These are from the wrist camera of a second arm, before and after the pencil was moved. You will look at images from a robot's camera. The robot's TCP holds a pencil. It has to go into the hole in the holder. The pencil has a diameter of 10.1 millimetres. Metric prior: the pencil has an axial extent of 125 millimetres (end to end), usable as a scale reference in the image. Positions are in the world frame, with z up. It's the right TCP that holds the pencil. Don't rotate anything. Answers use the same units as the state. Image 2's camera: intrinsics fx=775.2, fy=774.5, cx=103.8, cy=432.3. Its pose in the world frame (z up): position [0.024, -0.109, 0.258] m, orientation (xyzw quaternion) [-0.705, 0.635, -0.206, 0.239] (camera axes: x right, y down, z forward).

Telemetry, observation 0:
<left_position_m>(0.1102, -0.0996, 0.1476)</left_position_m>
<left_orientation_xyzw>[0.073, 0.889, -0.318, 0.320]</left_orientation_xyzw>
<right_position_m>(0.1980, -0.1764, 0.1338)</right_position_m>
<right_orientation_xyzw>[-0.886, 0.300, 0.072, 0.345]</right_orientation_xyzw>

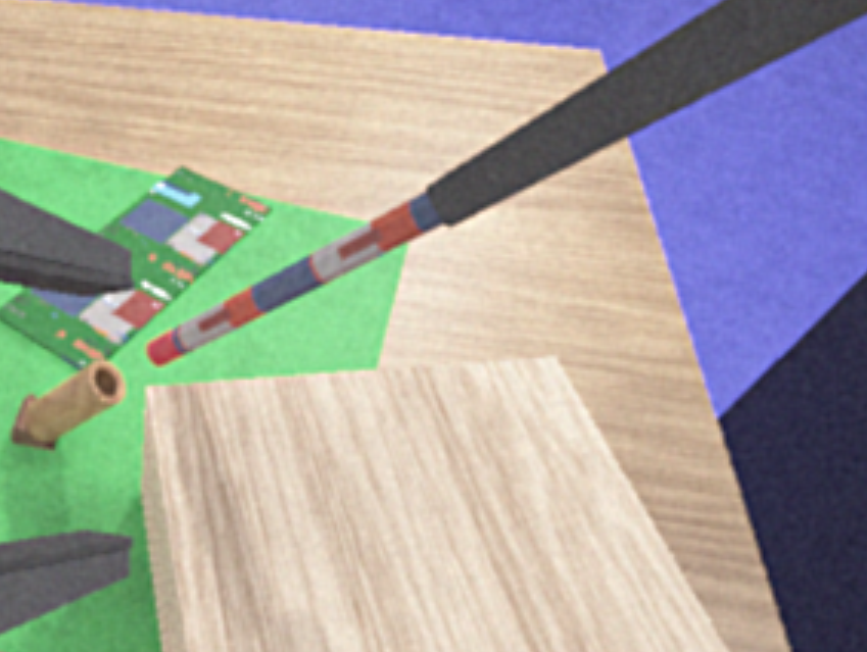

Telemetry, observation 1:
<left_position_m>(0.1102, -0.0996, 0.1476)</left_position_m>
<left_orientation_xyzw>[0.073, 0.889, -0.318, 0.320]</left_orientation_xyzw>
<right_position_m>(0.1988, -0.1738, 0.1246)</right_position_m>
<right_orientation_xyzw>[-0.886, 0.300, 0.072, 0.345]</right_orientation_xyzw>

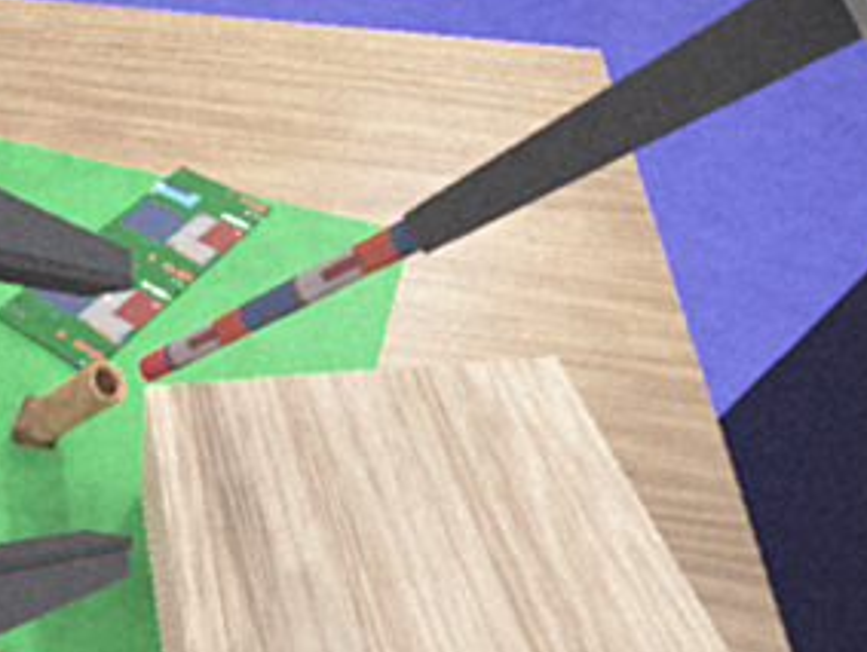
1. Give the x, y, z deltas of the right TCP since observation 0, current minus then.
(0.0008, 0.0026, -0.0092)
